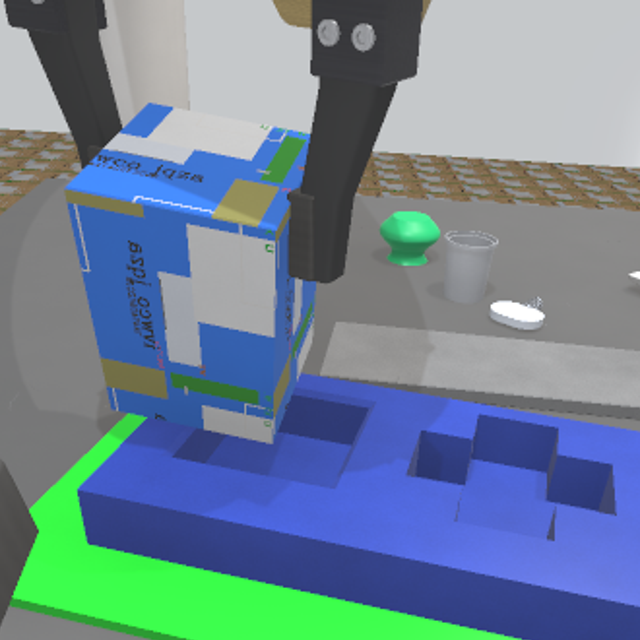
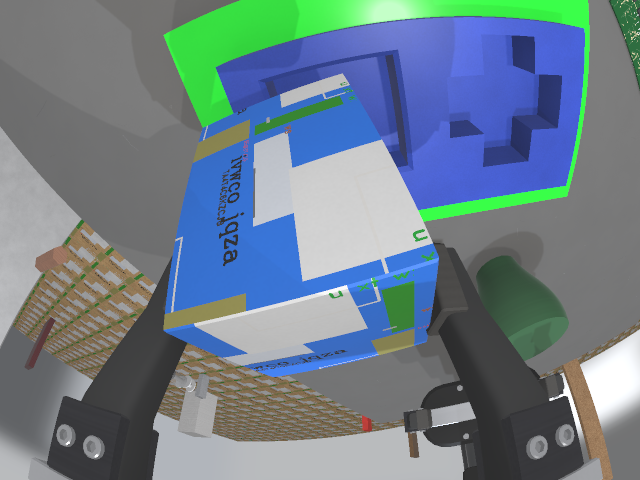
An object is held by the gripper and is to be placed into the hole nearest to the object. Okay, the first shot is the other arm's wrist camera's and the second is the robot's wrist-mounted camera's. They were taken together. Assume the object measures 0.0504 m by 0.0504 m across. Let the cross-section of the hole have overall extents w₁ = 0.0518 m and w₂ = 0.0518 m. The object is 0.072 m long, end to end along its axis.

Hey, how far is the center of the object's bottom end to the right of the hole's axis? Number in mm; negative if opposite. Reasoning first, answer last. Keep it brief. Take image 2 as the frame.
Leading end at [295, 153], hole at [342, 125]
Gap along the axis ≈ 16.2 mm
Pushed straight in, it lands at [297, 137]
Its miss has a component of 45.3 px to the left
Scale that way ≈ 2.39 px/mm
Offset = 45.3 / 2.39 = 19.0 mm
So: -19.0

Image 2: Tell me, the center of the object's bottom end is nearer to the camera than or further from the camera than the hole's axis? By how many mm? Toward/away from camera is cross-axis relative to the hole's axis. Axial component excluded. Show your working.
Image 2: leading end at [295, 153], hole at [342, 125]
Image 1: leading end at [218, 374], hole at [277, 426]
Let g be the gap along the axis, d the offset away from image 2's camera, and s the offset to the right in image 2
s ≈ -19.0 mm
In image 2 it looks 6.5 mm out along the axis: 0.34 g + 0.92 d + 0.21 s = 6.5
In image 1 it looks 16.8 mm out along the axis: 0.85 g - 0.44 d - 0.29 s = 16.8
Solving: g = 16.1 mm, d = 5.5 mm
So: further, 5.5 mm

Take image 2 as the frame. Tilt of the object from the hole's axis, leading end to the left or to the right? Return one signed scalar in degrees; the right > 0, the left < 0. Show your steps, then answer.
Leading end at [295, 153]
50 mm back along its center line: [312, 264]
If it were straight, that would be at [281, 241]
The difference has a component of 28.7 px to the right
At about 3.94 px/mm, that's 28.7 / 3.94 = 7.3 mm
Its tail end leans asin(7.3 / 50) = 8° that way, so its leading end points to the left
So: -8

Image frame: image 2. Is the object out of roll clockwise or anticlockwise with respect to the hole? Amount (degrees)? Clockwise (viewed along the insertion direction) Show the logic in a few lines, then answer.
Across its leading end, its midline runs from [235, 175] to [359, 132]
Matched to the hole, that would run from [234, 172] to [359, 135]
So it's rolled about 4° anticlockwise
So: anticlockwise, 4°

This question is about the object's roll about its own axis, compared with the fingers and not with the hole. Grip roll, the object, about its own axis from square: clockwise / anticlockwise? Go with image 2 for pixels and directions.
anticlockwise

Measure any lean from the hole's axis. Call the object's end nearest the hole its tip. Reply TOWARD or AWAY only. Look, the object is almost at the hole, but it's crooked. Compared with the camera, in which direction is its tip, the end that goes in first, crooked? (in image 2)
TOWARD

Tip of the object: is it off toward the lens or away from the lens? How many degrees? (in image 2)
Toward the lens, 11°
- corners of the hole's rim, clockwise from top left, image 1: [233, 379], [369, 403], [330, 484], [170, 453]
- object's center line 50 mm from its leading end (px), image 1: [210, 237]
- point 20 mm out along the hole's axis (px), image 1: [276, 373]
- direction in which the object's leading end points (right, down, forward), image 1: [-0.11, 0.66, 0.74]
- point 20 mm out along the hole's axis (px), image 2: [346, 143]
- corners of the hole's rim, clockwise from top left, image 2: [264, 83], [393, 54], [409, 167], [300, 188]
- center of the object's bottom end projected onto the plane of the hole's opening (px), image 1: [220, 417]

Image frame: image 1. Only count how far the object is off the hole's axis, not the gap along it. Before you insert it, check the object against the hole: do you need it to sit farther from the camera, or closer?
Closer

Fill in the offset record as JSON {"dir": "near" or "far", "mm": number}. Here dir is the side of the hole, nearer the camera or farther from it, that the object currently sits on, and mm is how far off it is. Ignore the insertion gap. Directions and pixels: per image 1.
{"dir": "far", "mm": 6.6}
